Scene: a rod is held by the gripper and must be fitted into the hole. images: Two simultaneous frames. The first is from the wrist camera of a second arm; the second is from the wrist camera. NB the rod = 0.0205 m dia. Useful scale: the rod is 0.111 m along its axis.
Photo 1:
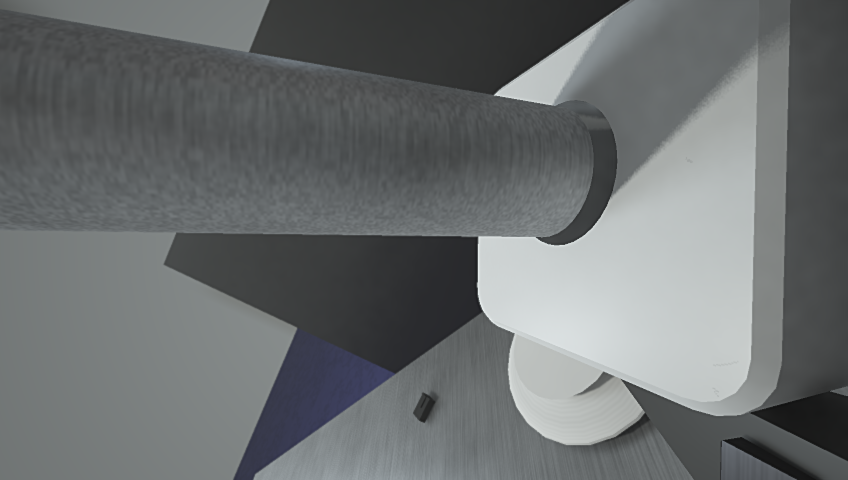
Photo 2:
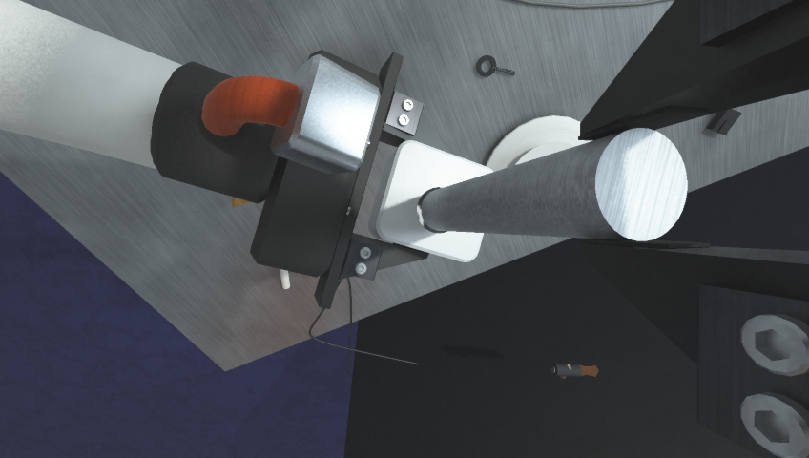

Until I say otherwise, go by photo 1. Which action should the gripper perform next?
It's lined up and straight, so slide it straight in.
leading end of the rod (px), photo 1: (543, 173)
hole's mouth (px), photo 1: (557, 175)
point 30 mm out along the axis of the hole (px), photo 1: (378, 159)
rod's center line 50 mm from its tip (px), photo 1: (179, 141)
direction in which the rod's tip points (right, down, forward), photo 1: [0.93, 0.01, 0.36]
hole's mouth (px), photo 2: (439, 210)
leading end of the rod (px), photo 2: (440, 210)
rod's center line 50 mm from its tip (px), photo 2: (487, 204)
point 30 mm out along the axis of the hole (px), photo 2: (462, 207)
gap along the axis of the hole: 2.8 mm
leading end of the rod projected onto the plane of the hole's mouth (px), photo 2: (439, 210)
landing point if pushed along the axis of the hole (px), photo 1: (557, 175)
